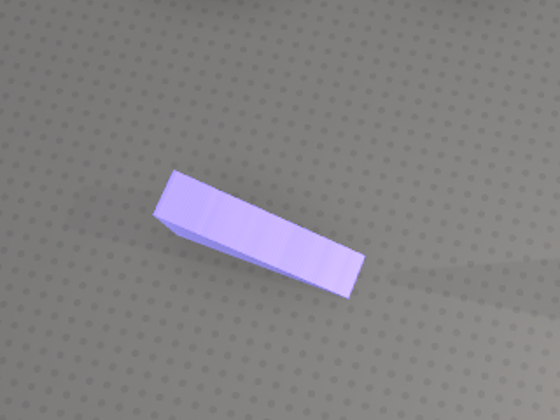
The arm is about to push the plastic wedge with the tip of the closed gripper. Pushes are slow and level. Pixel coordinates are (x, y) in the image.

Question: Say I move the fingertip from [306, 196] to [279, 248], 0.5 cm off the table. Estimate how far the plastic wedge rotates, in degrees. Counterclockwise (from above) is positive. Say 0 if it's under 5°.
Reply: -29

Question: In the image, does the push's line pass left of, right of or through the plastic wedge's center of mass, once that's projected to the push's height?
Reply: Right of it

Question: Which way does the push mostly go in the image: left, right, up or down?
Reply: down
